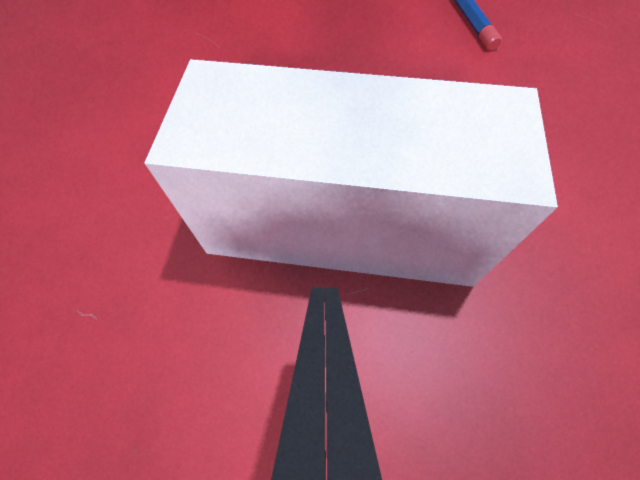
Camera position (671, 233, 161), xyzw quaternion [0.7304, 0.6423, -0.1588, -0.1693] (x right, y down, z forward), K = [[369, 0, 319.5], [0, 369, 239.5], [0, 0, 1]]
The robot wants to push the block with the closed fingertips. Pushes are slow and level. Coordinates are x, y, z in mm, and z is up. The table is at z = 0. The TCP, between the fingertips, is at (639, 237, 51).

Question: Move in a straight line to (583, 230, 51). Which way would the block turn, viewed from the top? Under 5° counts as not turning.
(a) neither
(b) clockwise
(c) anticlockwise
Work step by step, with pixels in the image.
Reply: The push goes from (324, 308) to (287, 165).
In the image, it goes mostly up.
The center of mass is at (345, 184). Projected to the push's height, it's at (347, 158).
The push's line passes left of the center of mass.
Pushing up, left of the center of mass, turns it clockwise.
Answer: b

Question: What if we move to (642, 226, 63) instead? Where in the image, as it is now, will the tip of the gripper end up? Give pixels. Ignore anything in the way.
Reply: (287, 310)

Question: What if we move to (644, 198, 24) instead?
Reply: (221, 358)

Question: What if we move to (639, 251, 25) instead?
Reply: (362, 324)
